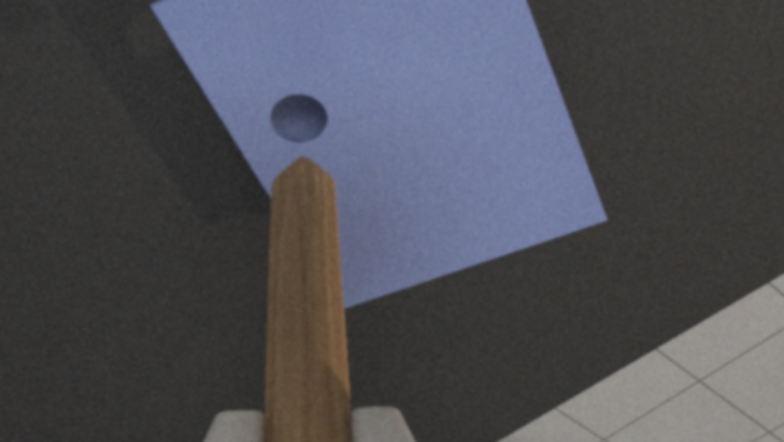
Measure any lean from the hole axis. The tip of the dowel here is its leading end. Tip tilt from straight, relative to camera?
6° toward the camera.
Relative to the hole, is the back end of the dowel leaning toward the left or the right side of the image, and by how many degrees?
Toward the right side, 2 degrees
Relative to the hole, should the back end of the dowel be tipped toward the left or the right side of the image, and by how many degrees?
Toward the left side, 2 degrees
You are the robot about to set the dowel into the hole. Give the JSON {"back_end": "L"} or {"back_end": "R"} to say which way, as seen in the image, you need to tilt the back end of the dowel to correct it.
{"back_end": "L"}
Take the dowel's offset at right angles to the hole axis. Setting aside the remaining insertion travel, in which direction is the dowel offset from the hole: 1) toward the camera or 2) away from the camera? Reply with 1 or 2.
1
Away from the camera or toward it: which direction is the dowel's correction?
Away from the camera.
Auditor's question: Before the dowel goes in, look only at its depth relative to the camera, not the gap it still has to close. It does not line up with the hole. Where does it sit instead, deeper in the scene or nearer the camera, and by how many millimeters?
Nearer the camera, 0.9 mm
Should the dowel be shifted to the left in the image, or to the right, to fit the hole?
It should be shifted to the left.
